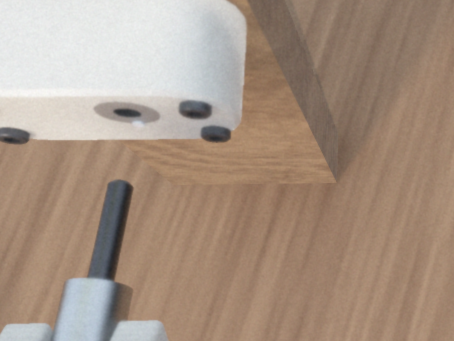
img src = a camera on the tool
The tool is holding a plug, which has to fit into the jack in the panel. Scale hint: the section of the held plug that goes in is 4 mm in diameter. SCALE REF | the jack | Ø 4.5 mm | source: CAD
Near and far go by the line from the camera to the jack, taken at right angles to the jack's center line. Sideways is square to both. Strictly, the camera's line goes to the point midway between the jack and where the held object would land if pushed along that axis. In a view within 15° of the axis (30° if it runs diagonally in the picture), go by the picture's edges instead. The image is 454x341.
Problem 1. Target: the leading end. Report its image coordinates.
(121, 182)
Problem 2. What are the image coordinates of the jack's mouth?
(127, 112)
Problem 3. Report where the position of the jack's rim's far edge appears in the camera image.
(127, 117)
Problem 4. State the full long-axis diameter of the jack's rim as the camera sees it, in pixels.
29 px
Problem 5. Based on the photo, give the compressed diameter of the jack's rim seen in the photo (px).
9 px
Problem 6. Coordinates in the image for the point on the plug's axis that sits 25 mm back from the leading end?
(89, 330)
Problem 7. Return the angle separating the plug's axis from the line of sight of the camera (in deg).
70°
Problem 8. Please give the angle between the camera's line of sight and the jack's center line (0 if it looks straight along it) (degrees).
70°
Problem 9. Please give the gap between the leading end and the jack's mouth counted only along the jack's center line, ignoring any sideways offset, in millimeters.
12.7 mm
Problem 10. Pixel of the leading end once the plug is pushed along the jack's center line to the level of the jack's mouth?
(128, 111)
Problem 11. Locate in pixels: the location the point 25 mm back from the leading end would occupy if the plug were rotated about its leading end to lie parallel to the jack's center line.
(106, 333)
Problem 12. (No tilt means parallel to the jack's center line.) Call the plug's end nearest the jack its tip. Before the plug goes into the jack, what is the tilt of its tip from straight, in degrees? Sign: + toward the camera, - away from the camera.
-5°
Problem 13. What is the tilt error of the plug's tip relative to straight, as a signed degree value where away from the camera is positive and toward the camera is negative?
+5°
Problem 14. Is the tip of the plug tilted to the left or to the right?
The tip is tilted to the right.
